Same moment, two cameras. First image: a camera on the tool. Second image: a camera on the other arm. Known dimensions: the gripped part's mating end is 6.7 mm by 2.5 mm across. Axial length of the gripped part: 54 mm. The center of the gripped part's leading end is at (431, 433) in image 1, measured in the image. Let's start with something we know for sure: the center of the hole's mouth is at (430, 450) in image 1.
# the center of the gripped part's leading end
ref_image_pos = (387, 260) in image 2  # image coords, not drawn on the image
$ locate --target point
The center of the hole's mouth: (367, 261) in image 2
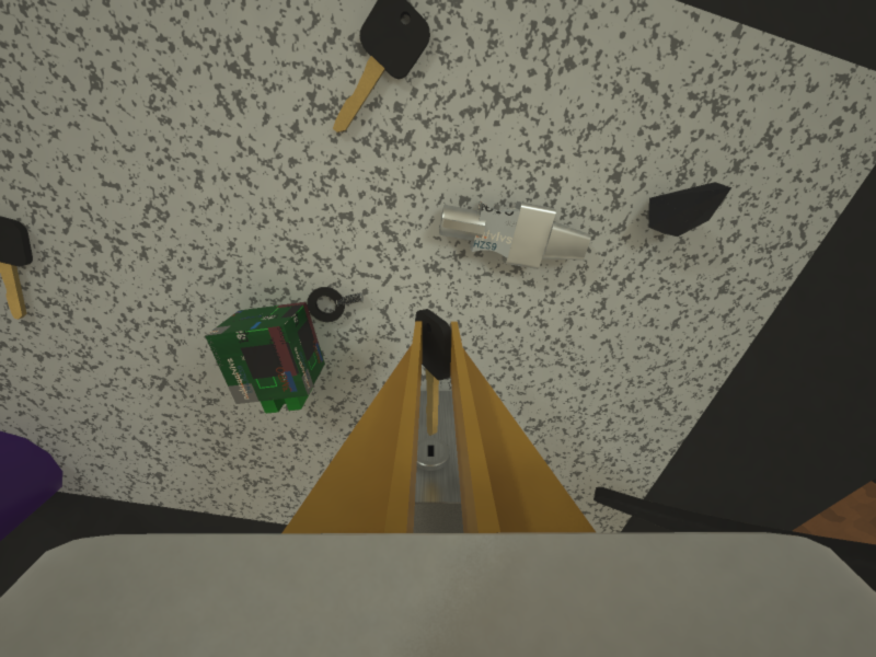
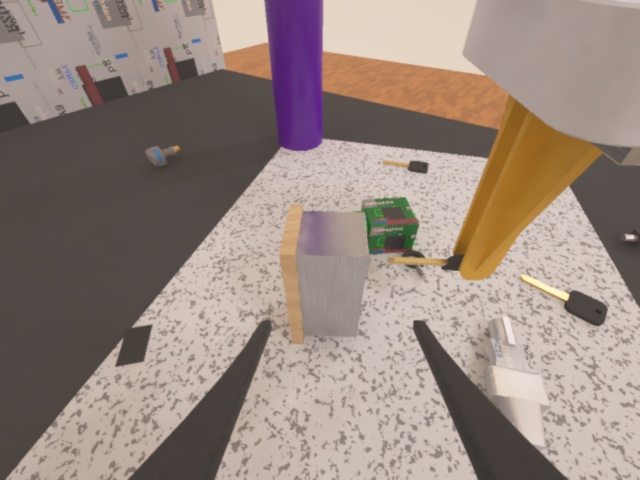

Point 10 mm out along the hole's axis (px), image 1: (430, 433)
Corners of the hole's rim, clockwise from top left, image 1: (427, 444), (434, 444), (434, 456), (427, 456)
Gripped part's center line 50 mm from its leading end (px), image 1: (432, 327)
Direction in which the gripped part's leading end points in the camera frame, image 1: [-0.02, 0.91, 0.42]
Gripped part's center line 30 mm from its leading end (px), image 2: (442, 262)
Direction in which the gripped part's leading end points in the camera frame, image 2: [-1.00, -0.04, 0.05]
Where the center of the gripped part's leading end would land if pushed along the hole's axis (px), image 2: (367, 259)
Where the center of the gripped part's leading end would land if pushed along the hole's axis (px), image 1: (430, 453)

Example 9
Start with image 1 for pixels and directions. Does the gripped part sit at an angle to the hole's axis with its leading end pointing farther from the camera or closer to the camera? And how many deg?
0°

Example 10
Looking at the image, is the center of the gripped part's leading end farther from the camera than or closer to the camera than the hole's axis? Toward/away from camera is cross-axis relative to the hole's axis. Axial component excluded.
Closer

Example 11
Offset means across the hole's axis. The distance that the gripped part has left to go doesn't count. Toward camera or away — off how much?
1.7 mm toward the camera.

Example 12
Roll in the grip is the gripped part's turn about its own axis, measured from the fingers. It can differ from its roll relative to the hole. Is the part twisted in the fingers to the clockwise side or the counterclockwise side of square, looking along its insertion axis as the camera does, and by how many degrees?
the counterclockwise side, 28 degrees

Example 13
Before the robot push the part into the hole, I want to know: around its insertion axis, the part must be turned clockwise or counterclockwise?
Clockwise

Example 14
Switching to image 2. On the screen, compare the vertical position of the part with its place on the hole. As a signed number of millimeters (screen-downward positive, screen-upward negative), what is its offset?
-1.1 mm

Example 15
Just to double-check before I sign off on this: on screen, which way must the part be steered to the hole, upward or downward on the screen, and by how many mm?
Downward, 1.1 mm
